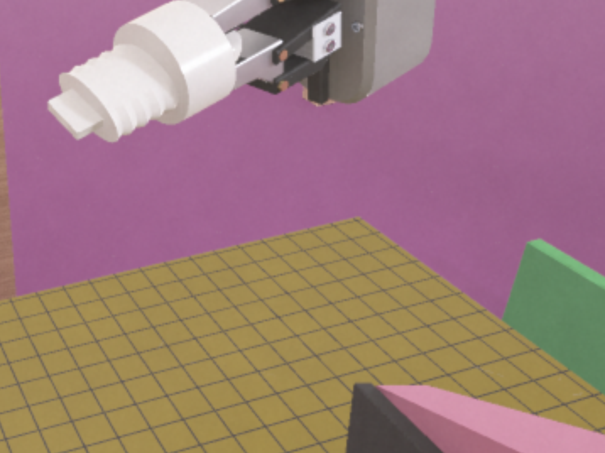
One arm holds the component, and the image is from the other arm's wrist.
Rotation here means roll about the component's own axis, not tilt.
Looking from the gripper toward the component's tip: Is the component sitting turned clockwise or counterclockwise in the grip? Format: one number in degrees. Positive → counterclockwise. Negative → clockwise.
22
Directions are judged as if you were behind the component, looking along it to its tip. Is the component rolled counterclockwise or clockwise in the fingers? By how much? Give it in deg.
22° counterclockwise
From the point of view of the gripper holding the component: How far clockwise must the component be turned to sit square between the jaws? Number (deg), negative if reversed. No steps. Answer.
22
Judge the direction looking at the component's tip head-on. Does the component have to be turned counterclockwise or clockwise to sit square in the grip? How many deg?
22° counterclockwise
